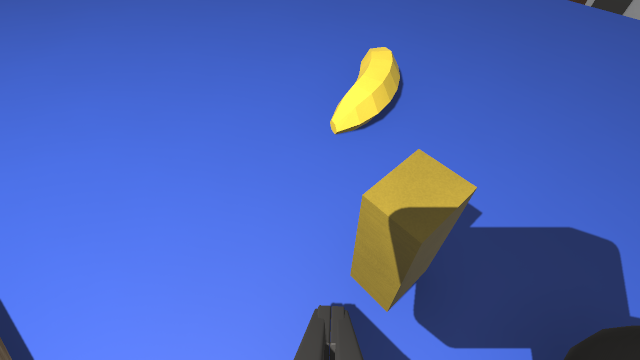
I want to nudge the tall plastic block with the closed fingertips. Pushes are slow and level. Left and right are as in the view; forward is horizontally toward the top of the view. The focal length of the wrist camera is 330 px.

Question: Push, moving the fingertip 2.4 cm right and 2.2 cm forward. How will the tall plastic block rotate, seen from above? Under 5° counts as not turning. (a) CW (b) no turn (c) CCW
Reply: b

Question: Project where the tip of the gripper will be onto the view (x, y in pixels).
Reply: [376, 280]
